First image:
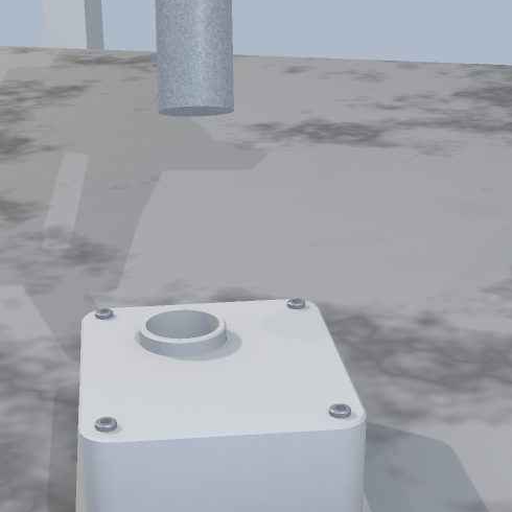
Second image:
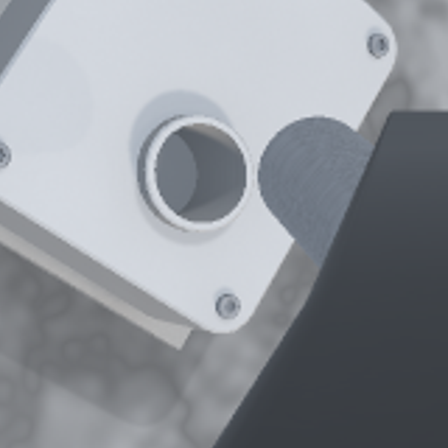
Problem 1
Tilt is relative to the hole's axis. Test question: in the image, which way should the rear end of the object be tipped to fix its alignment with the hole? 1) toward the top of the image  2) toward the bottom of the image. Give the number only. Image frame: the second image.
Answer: 1
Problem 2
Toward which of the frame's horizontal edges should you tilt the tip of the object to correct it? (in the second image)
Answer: Toward the bottom edge
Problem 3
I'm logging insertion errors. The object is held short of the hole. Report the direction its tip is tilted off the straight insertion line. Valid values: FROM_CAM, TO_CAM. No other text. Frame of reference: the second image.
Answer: FROM_CAM
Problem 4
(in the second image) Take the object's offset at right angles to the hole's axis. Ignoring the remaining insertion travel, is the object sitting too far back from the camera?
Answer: No.
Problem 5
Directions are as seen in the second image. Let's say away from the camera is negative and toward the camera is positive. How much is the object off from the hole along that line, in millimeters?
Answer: +5.5 mm
